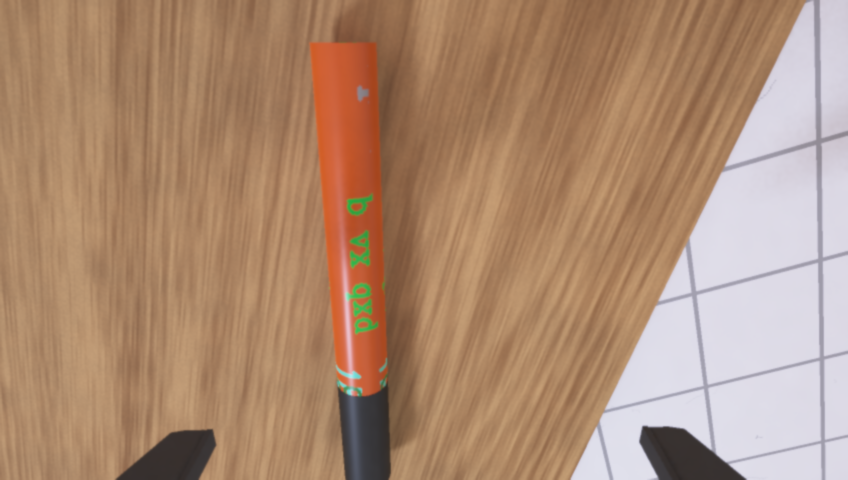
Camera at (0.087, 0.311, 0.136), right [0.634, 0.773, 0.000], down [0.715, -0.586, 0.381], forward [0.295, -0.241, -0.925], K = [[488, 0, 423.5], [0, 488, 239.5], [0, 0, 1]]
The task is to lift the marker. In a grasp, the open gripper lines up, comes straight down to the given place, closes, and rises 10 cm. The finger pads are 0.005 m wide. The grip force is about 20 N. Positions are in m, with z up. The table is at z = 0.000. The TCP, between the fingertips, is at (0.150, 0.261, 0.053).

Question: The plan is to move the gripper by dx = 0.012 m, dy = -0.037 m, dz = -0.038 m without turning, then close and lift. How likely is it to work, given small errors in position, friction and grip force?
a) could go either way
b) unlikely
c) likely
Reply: b
